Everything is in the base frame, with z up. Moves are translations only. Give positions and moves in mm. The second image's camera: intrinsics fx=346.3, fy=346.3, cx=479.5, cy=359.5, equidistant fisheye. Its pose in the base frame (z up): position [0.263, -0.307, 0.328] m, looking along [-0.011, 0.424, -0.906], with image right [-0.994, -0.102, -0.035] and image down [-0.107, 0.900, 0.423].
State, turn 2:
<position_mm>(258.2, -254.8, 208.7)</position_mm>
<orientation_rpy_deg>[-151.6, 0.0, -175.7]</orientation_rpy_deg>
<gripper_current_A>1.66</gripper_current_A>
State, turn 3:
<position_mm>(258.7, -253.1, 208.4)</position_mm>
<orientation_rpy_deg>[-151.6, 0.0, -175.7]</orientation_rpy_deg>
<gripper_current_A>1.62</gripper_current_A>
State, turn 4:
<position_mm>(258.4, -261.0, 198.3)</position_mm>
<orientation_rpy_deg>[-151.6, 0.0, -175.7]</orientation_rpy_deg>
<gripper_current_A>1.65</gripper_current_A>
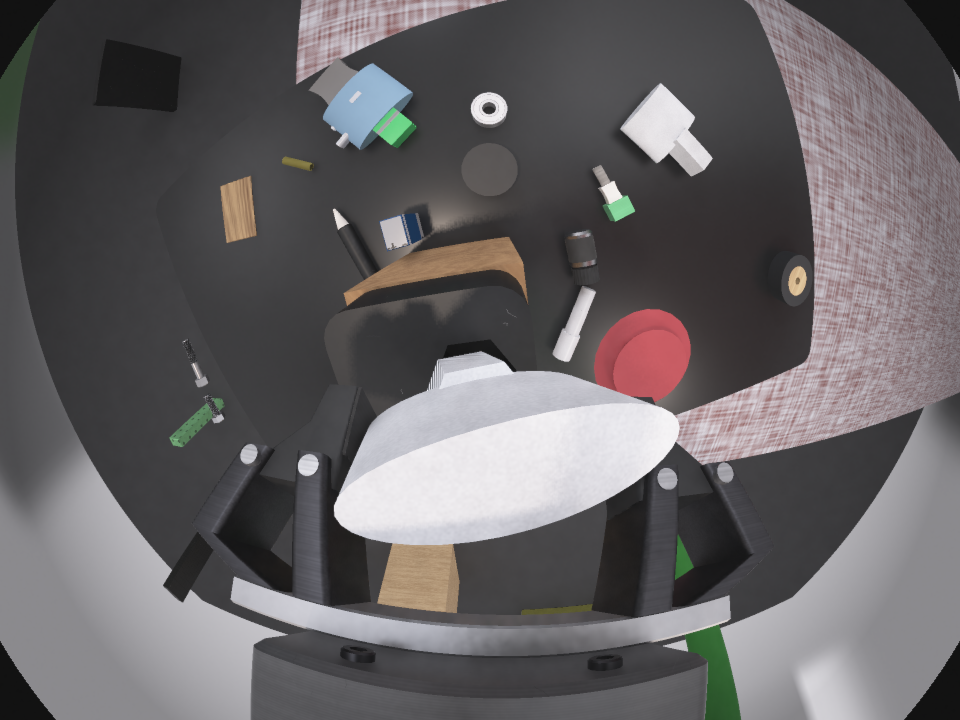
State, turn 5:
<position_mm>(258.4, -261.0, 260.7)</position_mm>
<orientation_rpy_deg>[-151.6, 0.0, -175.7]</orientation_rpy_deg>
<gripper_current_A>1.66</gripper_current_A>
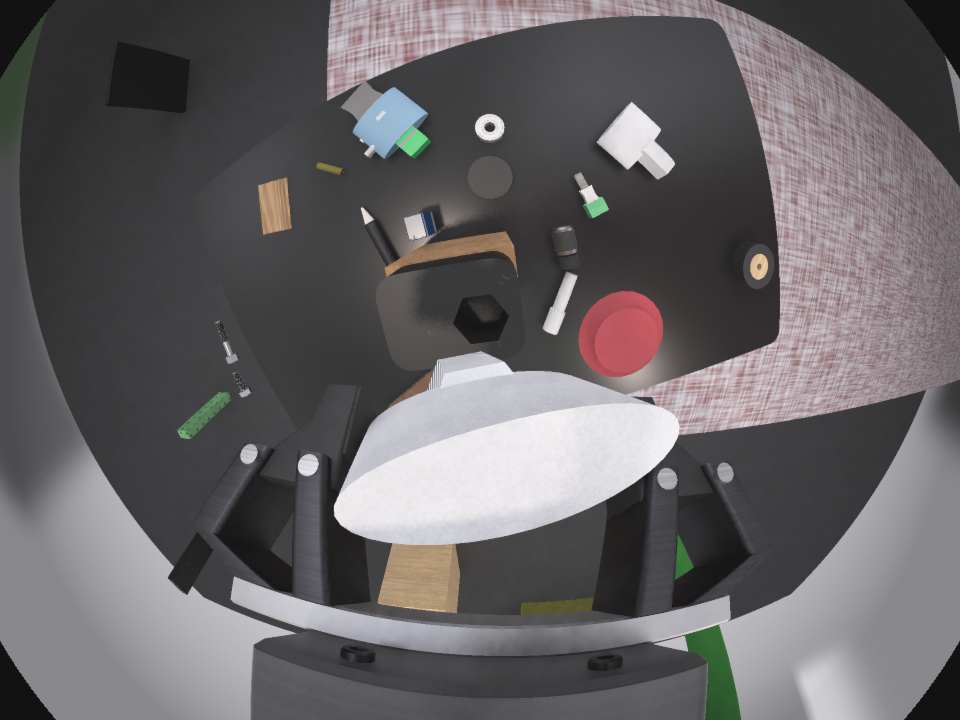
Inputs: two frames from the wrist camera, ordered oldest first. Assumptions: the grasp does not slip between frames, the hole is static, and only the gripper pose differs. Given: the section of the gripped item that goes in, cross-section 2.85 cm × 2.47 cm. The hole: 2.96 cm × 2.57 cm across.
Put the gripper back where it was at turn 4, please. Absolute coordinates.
(258.4, -261.0, 198.3)
